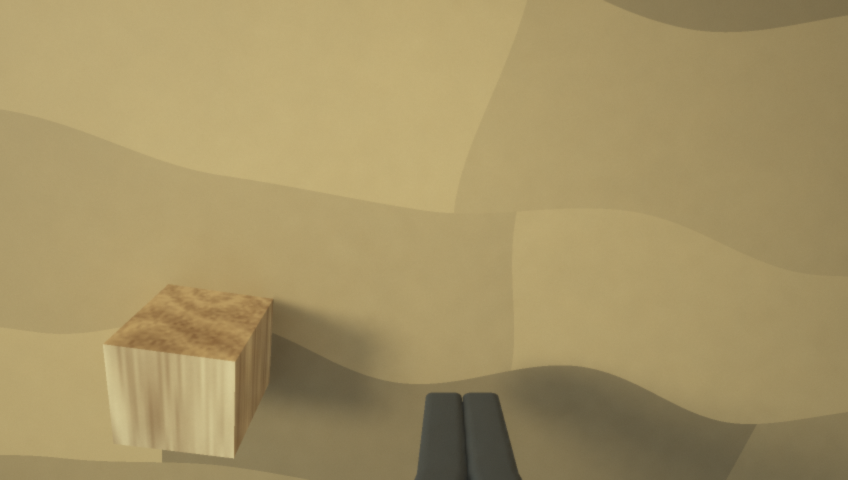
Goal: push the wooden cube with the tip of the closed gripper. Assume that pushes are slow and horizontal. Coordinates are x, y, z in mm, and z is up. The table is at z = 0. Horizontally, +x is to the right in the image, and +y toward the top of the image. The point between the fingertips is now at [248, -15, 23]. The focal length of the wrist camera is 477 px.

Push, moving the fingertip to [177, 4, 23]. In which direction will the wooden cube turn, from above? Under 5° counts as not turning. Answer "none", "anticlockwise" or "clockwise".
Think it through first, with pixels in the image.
The push goes from [461, 411] to [185, 351].
In the image, it goes mostly left.
The center of mass is at [199, 366]. Projected to the push's height, it's at [186, 383].
The push's line passes above the center of mass.
Pushing left, above the center of mass, turns it counterclockwise.
Answer: anticlockwise
